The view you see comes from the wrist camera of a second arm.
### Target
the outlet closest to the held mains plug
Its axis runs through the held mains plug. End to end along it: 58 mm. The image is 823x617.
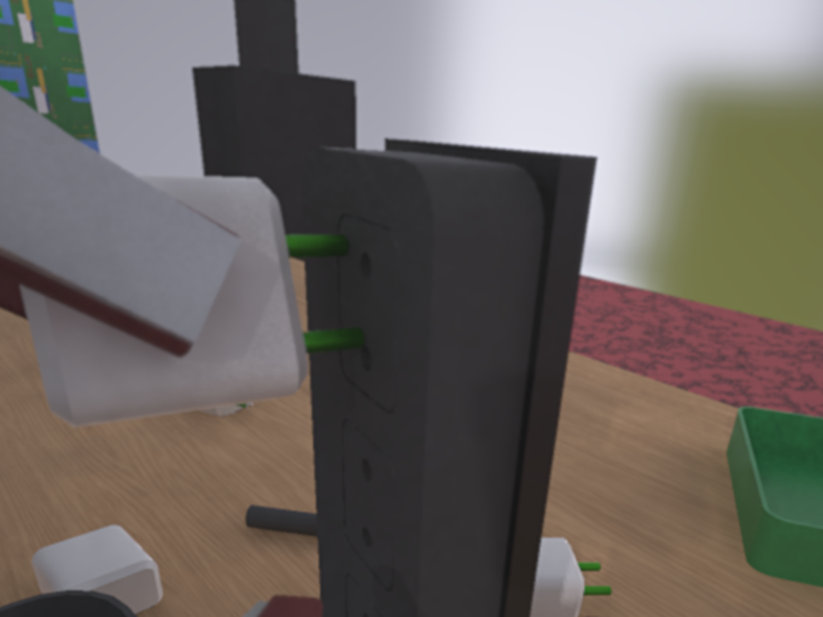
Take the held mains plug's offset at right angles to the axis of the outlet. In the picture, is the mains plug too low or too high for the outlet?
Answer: It's too high in the picture.
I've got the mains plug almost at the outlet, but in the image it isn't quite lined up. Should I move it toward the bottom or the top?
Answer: bottom
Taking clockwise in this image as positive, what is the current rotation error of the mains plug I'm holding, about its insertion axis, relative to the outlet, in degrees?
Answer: -23°
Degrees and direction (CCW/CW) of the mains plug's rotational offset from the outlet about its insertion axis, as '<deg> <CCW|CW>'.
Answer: 23 CCW
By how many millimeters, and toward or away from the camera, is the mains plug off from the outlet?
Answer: 4 mm away from the camera.
